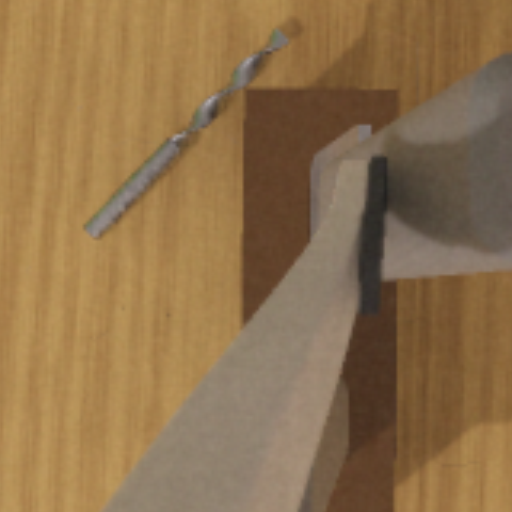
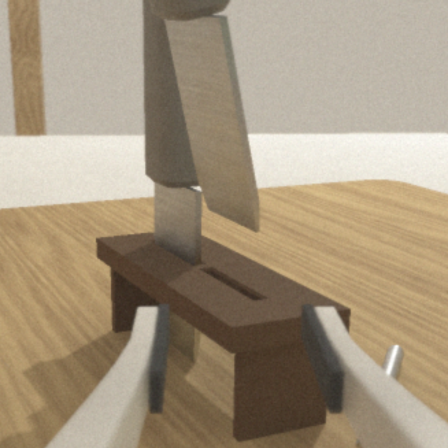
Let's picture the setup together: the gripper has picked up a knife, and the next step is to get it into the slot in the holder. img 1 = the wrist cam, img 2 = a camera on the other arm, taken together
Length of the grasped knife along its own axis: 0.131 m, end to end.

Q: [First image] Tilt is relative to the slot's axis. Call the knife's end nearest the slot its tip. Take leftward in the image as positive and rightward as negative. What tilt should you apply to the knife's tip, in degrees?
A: -14°
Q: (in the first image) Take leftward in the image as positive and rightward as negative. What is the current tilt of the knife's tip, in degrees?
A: 14°
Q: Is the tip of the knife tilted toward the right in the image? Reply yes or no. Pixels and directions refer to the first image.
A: no
